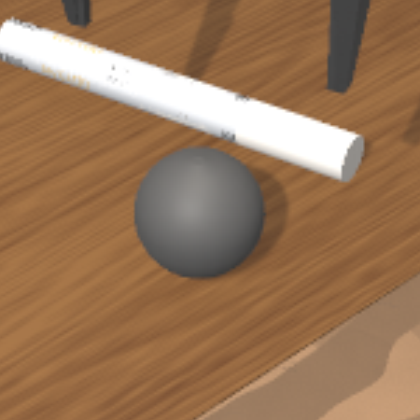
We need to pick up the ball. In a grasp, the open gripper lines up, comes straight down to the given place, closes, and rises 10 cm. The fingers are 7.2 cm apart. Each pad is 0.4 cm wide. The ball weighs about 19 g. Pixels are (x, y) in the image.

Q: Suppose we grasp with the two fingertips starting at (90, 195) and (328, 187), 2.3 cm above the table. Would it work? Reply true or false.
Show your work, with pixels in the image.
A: Way in: clear.
The fingers overlap it by 1.6 cm from their tips.
Width at the pads: 3.6 cm
Once gripped, the pads press on it about 20° from head-on.
Weight: about 19 g
Center of mass: (199, 212), 0.5 cm horizontally from the middle of where it's gripped
The pads can hold that.
Answer: true
